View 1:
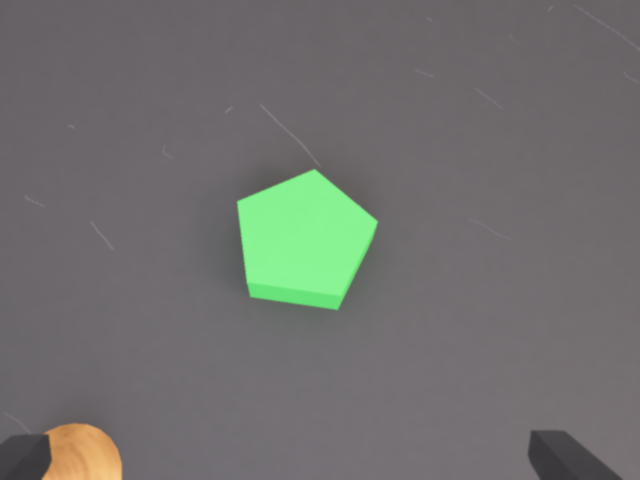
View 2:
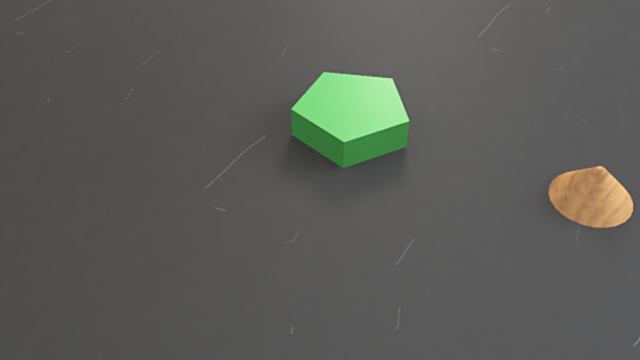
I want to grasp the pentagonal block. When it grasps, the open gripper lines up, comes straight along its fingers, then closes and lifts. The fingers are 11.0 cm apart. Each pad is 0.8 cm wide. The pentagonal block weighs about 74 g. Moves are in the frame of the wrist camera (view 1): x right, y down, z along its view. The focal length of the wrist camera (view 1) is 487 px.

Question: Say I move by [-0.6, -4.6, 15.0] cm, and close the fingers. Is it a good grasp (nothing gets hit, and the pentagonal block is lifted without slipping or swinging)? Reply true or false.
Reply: true

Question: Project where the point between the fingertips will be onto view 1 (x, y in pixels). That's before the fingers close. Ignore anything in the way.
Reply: [298, 242]

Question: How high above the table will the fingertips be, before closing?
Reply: 1.4 cm

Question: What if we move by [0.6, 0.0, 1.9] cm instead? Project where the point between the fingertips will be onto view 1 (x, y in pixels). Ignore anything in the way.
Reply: [322, 416]

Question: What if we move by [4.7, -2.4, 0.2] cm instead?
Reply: [495, 338]

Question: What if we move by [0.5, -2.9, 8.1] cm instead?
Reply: [317, 285]

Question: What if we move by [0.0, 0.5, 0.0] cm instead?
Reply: [295, 466]
